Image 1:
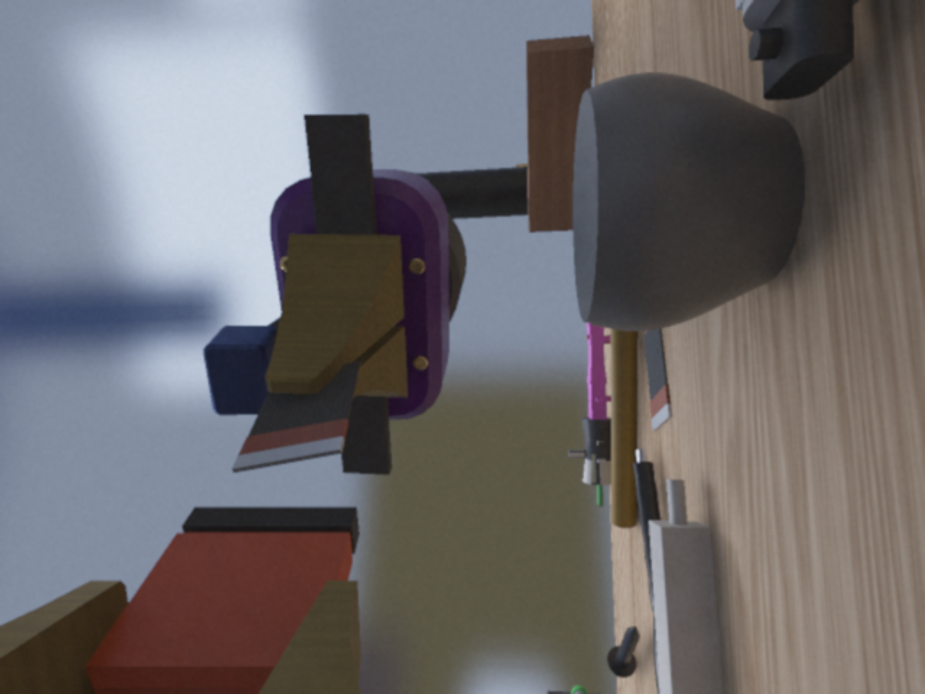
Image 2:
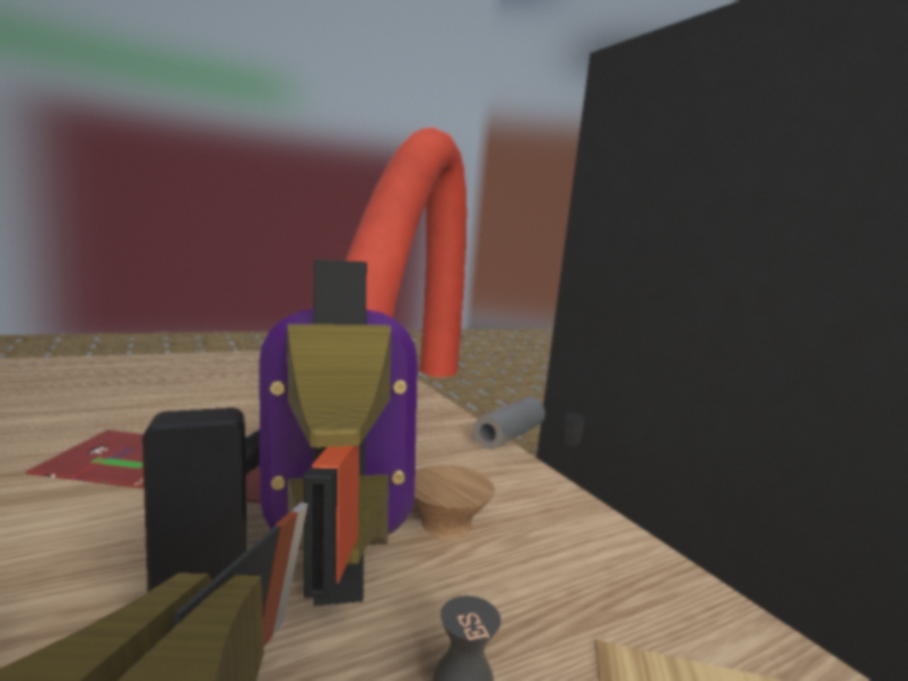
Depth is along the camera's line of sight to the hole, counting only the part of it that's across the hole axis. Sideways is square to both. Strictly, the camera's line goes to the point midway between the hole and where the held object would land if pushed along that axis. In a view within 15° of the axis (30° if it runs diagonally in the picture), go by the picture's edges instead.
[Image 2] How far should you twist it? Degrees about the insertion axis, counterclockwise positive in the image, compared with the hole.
+11
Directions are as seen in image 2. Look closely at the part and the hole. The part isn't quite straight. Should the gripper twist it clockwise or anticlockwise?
anticlockwise
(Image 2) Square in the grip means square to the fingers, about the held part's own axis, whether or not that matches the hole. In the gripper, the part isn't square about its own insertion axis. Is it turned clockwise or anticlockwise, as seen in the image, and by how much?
clockwise, 11°
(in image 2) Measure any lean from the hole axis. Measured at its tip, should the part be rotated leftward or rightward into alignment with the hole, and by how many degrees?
Leftward, 7°
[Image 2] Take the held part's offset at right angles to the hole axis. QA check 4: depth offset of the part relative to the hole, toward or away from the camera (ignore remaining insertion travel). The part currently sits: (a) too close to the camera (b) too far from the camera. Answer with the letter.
a
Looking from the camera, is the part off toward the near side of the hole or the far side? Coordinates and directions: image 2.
Near side
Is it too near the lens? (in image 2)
Yes
